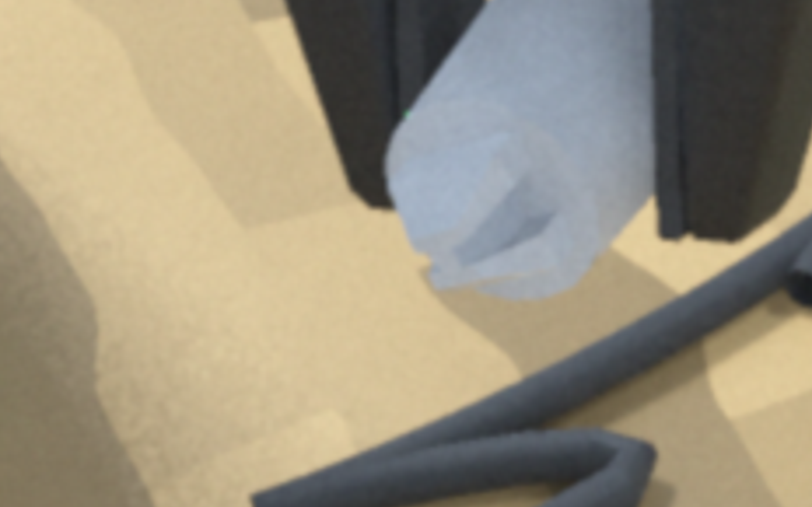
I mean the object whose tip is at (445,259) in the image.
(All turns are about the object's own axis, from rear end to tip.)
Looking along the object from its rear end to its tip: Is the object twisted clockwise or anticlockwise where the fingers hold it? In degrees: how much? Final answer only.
19.4° clockwise
